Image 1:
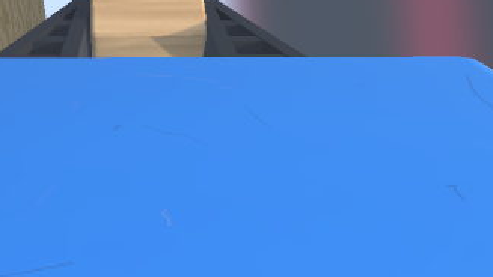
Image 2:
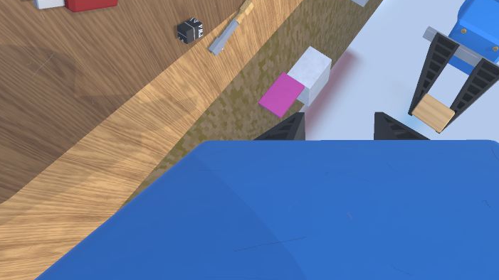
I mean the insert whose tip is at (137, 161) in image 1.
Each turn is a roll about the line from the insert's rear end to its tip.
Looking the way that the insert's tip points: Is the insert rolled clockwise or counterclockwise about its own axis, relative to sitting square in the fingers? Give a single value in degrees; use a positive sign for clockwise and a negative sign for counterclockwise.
-2
